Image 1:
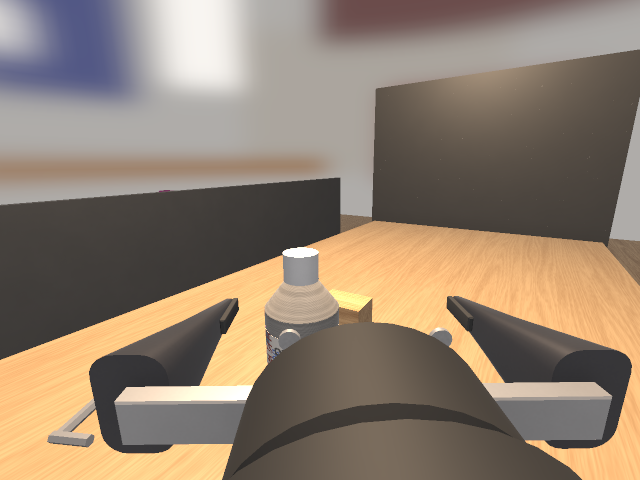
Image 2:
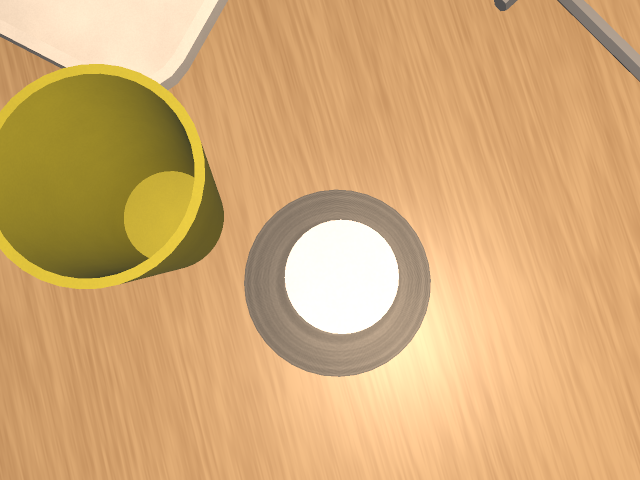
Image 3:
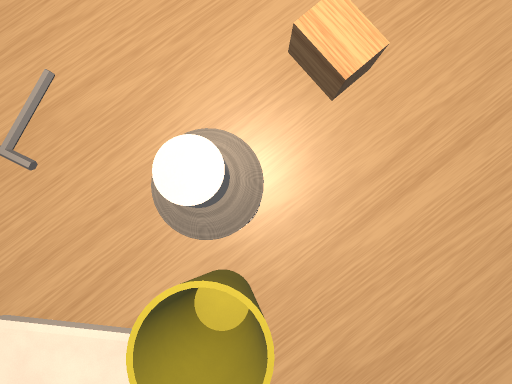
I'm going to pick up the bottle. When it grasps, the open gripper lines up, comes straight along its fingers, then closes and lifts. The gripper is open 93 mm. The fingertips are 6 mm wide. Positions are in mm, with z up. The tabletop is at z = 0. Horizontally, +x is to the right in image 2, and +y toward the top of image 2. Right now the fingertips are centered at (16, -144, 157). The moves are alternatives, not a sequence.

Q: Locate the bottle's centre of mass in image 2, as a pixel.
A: (334, 284)

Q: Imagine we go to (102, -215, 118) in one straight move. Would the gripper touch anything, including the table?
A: Yes

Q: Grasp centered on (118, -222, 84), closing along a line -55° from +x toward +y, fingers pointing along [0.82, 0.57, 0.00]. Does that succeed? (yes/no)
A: no

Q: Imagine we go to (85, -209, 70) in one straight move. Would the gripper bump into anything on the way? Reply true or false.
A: true

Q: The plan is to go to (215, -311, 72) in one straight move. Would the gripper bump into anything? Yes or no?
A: Yes
